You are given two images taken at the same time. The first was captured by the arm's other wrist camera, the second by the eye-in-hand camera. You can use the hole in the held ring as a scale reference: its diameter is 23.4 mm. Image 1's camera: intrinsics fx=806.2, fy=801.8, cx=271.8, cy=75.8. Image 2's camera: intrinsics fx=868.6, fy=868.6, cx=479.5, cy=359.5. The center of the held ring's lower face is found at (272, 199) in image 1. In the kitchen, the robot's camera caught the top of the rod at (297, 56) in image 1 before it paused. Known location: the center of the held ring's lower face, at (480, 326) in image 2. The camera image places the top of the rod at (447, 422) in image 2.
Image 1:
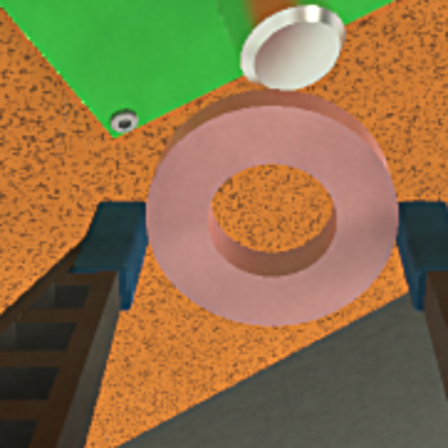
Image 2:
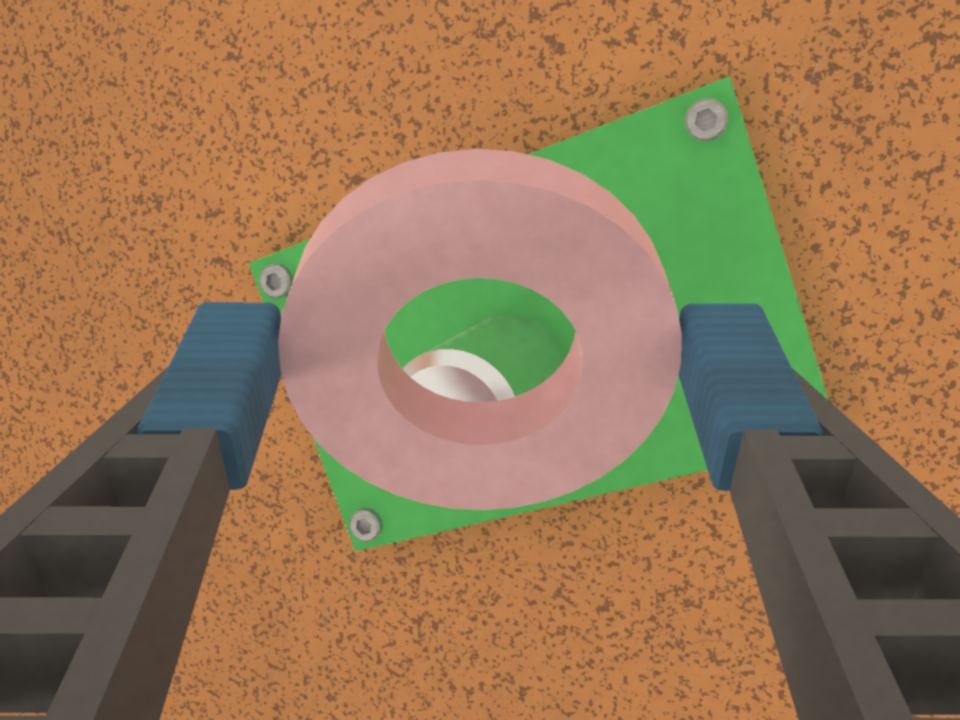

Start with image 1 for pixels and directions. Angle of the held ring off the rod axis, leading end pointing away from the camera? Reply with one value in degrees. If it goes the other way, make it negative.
28

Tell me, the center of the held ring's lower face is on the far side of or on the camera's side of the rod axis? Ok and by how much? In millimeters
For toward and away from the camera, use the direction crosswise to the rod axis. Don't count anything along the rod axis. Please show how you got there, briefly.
Image 1: leading end at (272, 199), rod at (297, 56)
Image 2: leading end at (480, 326), rod at (447, 422)
Let g be the gap along the axis, d the offset away from image 1's camera, and s the offset to the right in image 1
s ≈ -15.5 mm
In image 1 it looks 22.2 mm out along the axis: 0.72 g + 0.69 d + 0.05 s = 22.2
In image 2 it looks -6.6 mm across the axis (down is positive): -0.91 d - 0.42 s = -6.6
Solving: g = 18.1 mm, d = 14.4 mm
So: 14.4 mm to the far side

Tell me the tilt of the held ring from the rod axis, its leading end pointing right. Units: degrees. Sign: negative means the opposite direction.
9

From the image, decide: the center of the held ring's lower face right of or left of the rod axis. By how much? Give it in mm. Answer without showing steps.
15.5 mm left
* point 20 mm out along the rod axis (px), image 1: (334, 129)
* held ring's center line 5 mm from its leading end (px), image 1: (272, 212)
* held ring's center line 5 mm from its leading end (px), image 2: (480, 350)
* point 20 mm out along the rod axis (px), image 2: (394, 465)
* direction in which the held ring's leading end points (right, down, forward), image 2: [0.00, -0.58, 0.81]
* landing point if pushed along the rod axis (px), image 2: (518, 305)
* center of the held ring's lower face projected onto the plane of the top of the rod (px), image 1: (245, 132)

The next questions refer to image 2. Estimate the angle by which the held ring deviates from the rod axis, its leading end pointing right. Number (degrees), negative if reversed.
-16

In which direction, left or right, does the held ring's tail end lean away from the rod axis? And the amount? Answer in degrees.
16° right
